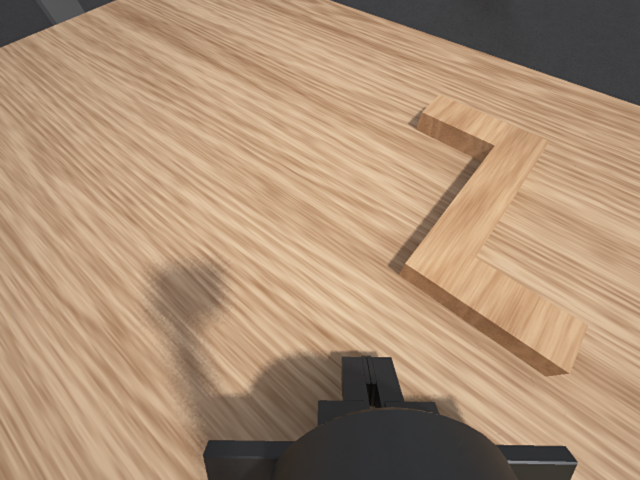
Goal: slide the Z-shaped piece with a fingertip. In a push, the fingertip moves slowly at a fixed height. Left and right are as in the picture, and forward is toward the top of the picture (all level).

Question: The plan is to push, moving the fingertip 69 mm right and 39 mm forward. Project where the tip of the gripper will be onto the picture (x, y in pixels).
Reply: (480, 291)

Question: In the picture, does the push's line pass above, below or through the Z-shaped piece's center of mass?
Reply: Below it

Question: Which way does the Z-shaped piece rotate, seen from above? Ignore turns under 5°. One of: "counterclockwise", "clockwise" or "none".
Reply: counterclockwise
